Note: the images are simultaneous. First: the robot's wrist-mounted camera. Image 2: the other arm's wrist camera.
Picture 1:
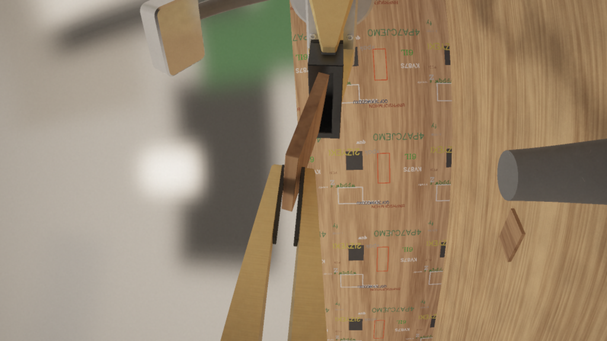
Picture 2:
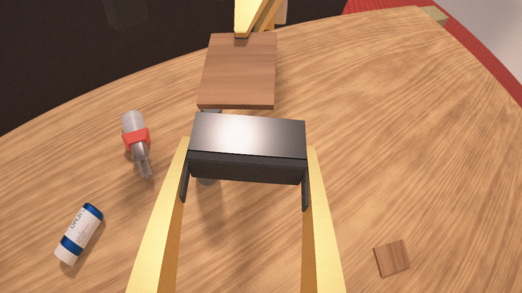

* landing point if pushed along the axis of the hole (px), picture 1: (319, 93)
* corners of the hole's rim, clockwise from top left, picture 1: (317, 73), (333, 73), (331, 133), (318, 132)
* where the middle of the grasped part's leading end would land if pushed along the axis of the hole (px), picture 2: (232, 121)

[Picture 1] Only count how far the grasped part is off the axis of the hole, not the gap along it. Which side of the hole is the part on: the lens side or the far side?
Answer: the lens side

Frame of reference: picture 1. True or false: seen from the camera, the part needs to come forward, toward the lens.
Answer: False
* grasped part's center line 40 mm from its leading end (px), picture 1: (293, 174)

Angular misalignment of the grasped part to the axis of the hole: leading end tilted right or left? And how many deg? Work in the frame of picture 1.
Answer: right, 10°
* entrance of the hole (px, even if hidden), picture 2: (249, 126)
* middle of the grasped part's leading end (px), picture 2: (234, 107)
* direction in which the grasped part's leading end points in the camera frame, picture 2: [-0.06, 0.93, -0.37]

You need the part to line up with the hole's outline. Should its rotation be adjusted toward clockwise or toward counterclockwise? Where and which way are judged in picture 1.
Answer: It should be adjusted toward counterclockwise.

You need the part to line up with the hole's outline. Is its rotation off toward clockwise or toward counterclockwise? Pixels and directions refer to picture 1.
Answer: It's off toward clockwise.
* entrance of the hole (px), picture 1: (325, 105)

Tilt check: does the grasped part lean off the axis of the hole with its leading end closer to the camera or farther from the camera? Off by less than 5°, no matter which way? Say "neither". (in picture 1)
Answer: neither
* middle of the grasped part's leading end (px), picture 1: (318, 104)
